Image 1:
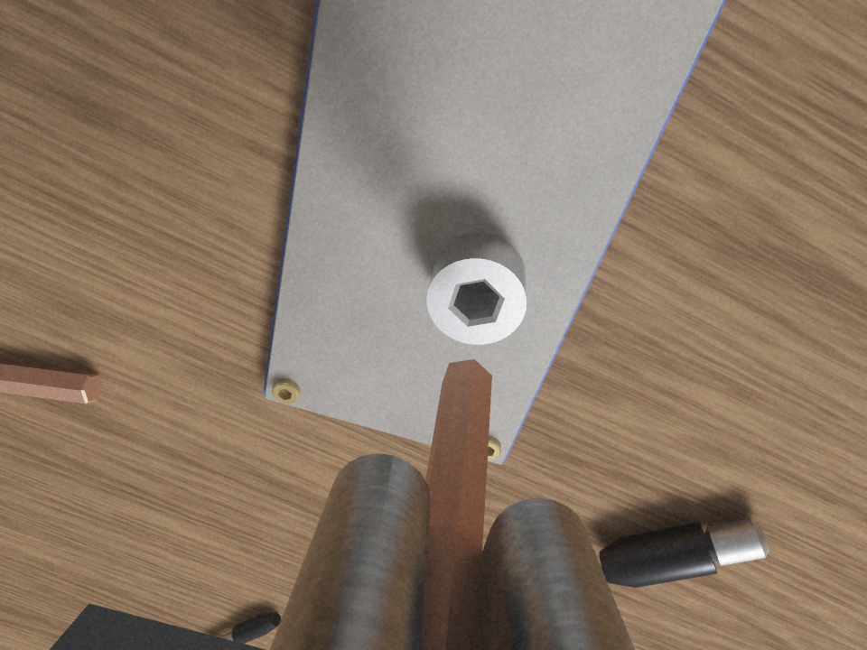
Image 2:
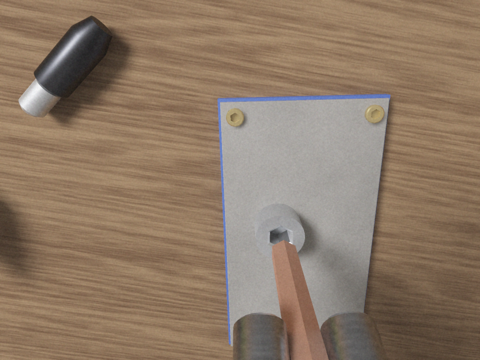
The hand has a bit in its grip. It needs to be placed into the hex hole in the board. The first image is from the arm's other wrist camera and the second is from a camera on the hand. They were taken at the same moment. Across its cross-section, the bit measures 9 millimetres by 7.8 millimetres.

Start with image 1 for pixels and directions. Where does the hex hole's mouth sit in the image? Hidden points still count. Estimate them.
[476, 303]
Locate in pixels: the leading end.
[467, 376]
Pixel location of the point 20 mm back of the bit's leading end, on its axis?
[457, 459]
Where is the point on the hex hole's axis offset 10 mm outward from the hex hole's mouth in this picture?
[472, 331]
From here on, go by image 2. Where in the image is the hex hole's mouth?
[280, 238]
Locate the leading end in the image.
[283, 250]
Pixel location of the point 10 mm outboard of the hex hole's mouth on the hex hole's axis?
[283, 251]
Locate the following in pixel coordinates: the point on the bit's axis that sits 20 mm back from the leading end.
[291, 288]
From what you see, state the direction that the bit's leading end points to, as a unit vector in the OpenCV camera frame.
[0.01, -0.33, 0.94]
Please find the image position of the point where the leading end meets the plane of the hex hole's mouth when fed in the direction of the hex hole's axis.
[278, 227]
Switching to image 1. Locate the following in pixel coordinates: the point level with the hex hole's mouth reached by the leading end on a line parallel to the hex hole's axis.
[473, 324]
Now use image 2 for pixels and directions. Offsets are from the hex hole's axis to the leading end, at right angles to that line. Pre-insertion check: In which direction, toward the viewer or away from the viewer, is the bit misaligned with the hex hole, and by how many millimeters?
Toward the viewer, 4.9 mm
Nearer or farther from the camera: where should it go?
farther
